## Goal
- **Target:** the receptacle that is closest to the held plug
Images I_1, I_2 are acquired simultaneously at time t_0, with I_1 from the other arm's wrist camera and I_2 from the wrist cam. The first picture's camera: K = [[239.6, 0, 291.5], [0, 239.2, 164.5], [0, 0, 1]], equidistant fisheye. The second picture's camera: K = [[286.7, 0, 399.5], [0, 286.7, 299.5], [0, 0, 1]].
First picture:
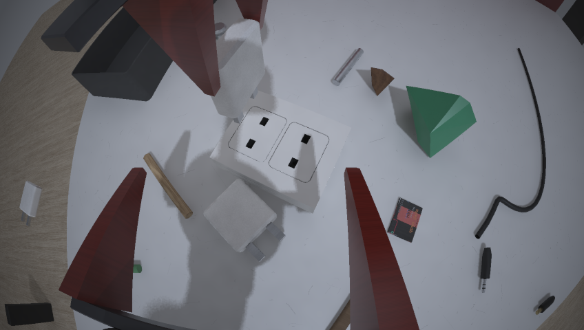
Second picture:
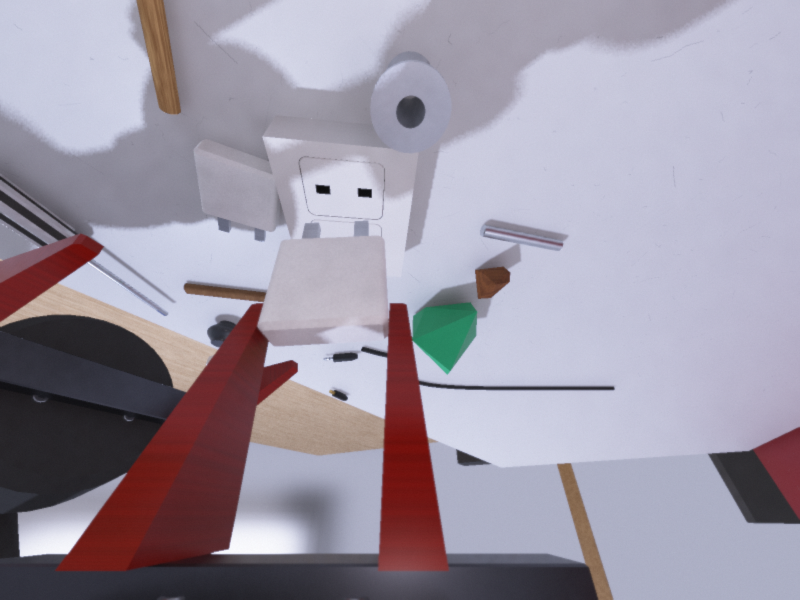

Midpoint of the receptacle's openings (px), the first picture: (257,132)
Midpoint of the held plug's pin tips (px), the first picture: (246,107)
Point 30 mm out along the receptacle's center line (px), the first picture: (251,112)
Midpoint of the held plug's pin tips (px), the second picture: (337,224)
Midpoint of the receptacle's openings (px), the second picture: (344,191)
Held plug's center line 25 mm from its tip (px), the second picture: (333,264)
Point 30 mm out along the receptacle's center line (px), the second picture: (336,227)
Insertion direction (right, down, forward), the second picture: [0.00, -0.80, 0.60]
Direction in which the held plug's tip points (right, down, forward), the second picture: [-0.07, -0.79, 0.61]
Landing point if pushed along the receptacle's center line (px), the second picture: (345,184)
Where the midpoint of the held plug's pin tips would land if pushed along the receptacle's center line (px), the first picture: (254,129)
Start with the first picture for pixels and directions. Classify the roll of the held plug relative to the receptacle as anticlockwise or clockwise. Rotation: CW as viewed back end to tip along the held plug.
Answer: Anticlockwise
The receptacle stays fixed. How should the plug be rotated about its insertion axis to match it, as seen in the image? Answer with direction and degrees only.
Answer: clockwise 5 degrees
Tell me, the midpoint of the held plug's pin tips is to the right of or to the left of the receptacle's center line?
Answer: Left
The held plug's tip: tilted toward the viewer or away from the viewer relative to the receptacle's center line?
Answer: Toward
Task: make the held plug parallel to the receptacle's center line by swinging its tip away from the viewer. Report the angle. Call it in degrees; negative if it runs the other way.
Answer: 3
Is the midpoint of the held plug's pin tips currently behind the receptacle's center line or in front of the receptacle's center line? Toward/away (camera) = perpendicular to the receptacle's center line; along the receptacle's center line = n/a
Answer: Behind
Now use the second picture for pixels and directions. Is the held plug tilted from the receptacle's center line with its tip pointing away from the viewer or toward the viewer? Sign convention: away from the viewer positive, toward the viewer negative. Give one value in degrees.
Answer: 2
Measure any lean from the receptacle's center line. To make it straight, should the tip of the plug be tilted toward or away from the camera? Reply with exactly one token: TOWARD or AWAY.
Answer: TOWARD
